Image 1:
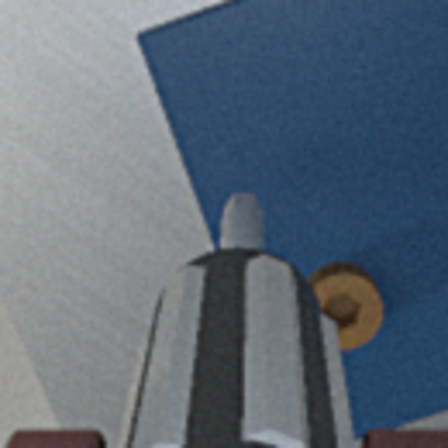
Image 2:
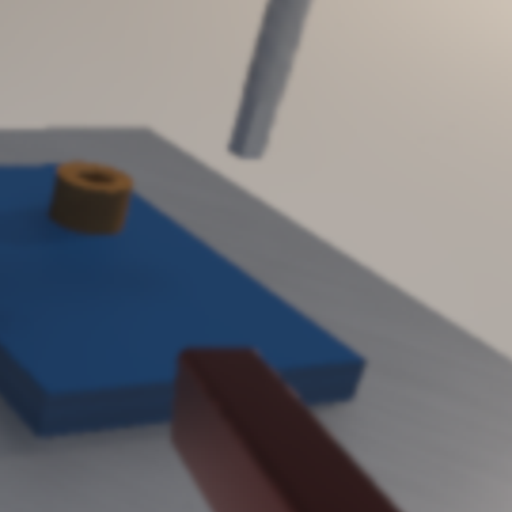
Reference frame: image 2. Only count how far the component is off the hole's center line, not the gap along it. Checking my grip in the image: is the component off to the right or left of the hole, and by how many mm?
Right, 25 mm

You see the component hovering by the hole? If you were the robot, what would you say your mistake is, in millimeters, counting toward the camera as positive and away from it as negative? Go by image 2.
+16 mm

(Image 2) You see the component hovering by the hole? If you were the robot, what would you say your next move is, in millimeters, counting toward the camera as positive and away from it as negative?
-16 mm

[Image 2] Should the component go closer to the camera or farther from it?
Farther
